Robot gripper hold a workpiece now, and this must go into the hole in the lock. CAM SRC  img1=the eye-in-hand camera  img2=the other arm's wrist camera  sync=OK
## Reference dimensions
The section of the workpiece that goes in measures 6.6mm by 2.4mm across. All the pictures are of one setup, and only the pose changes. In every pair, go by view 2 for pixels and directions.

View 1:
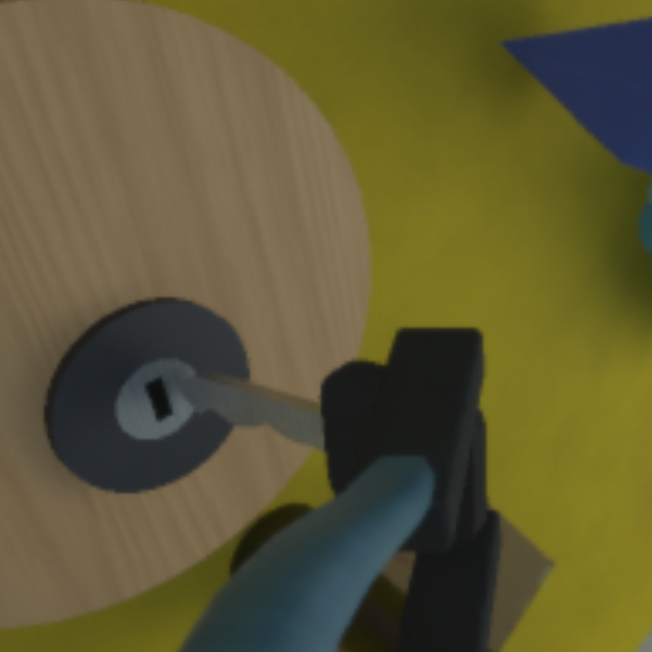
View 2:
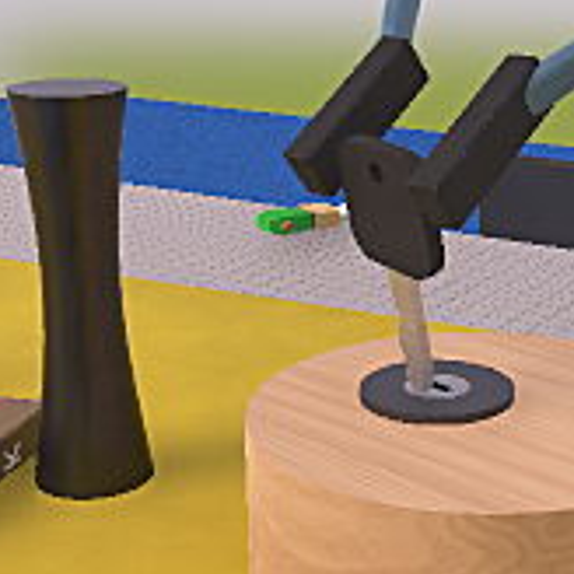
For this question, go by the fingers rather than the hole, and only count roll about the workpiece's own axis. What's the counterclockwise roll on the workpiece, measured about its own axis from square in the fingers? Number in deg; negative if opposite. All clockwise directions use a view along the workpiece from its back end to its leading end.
-9
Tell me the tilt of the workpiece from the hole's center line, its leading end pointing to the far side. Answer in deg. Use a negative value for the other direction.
10
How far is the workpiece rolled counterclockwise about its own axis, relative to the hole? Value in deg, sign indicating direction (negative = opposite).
-9

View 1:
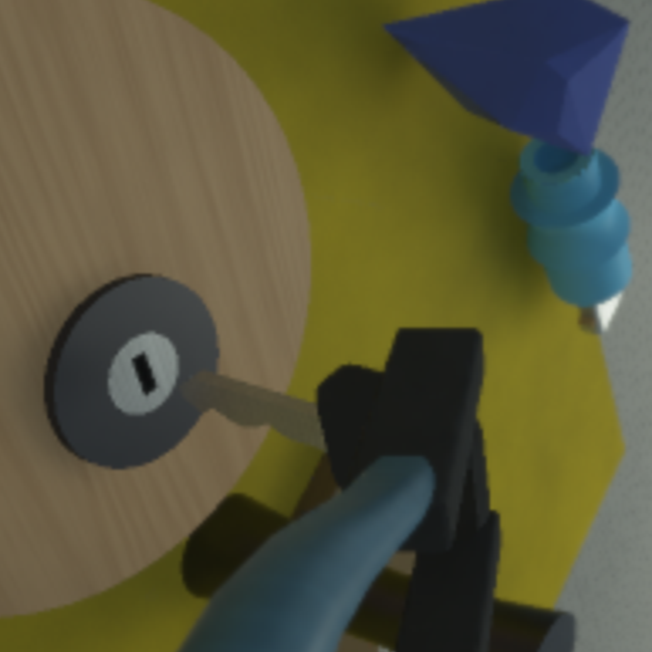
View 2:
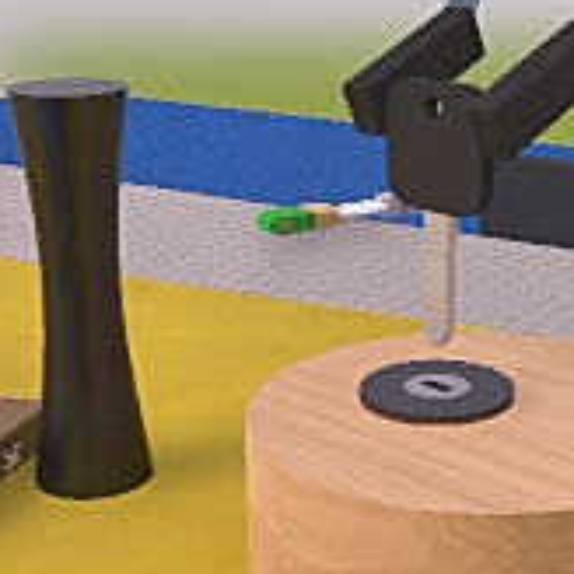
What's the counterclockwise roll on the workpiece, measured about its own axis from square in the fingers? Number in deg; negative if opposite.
0
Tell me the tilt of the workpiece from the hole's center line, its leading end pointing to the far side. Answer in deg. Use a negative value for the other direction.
0
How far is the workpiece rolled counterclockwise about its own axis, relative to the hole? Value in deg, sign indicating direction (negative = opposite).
0

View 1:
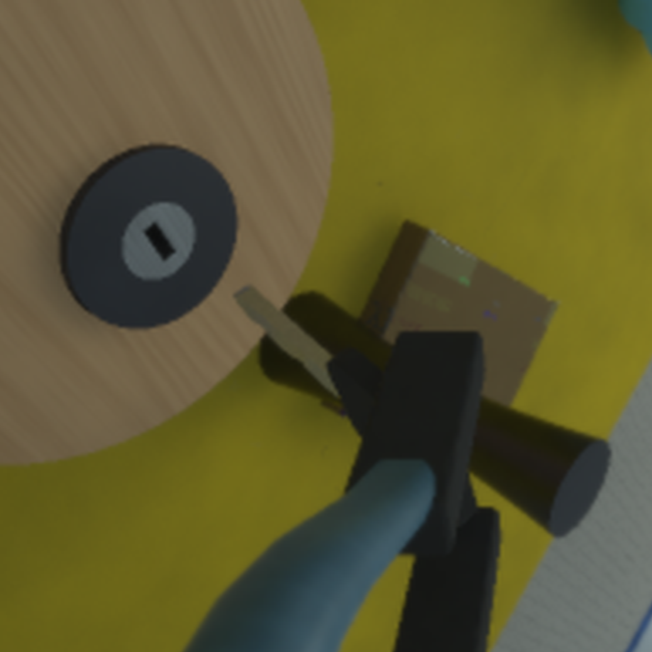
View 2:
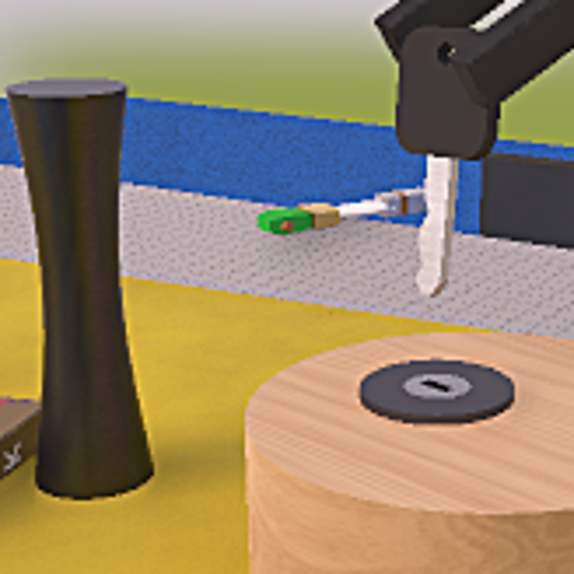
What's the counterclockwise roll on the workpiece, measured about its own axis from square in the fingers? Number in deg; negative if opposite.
15
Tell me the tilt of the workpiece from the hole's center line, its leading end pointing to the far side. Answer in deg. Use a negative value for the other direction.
-10
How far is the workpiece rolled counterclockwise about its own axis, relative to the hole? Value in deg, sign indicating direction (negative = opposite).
-2

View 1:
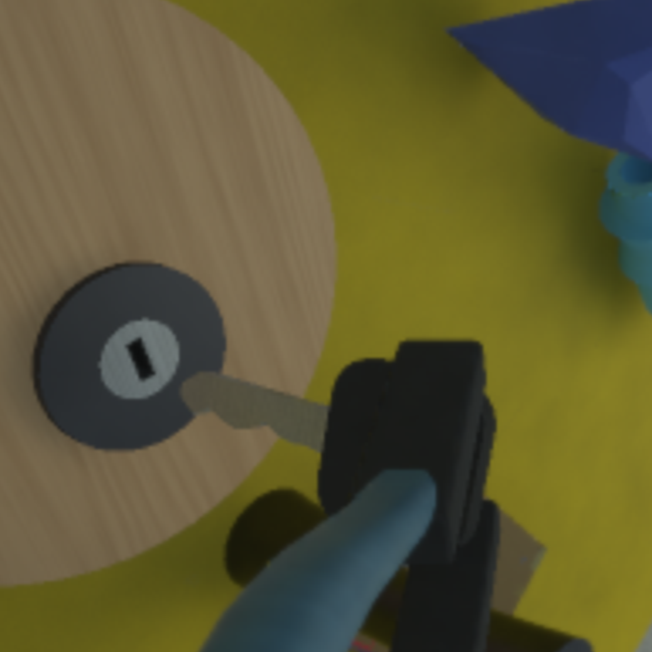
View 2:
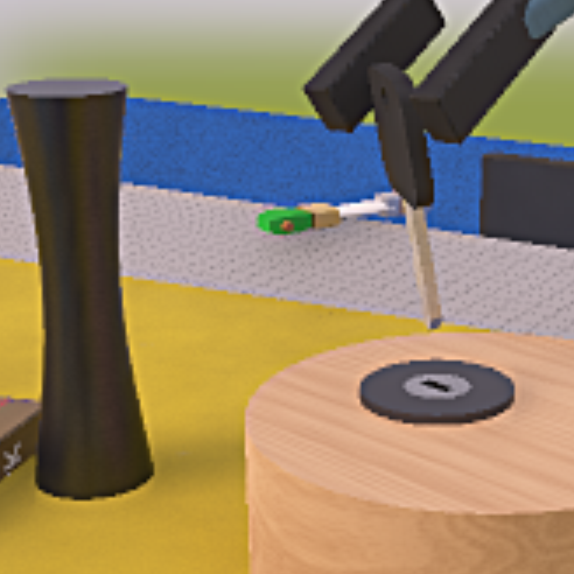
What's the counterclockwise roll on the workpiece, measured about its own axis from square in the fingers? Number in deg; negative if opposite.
-30
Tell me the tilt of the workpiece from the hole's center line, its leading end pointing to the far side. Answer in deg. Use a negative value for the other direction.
5
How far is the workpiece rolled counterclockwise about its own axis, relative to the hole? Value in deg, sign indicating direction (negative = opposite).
-30

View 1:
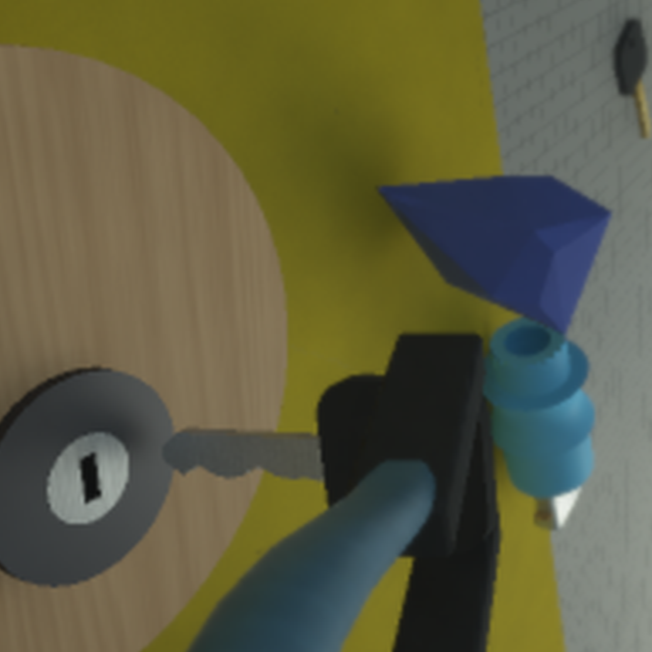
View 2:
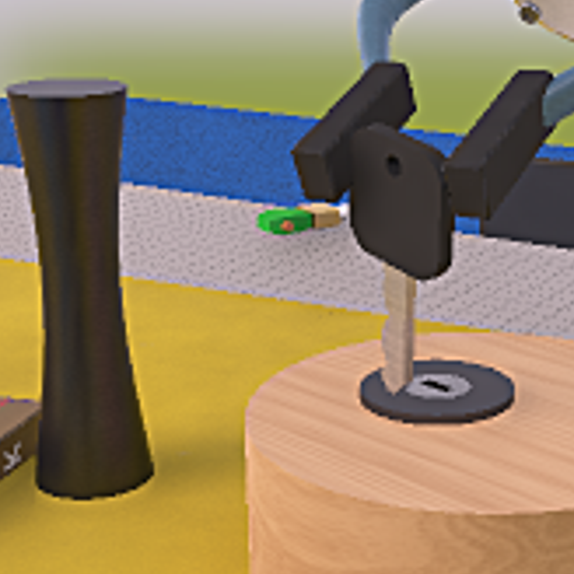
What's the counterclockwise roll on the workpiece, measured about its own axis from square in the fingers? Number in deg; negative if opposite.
-20
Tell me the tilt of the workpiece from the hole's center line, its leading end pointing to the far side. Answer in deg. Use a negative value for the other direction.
11
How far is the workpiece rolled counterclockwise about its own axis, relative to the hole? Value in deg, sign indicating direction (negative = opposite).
-4
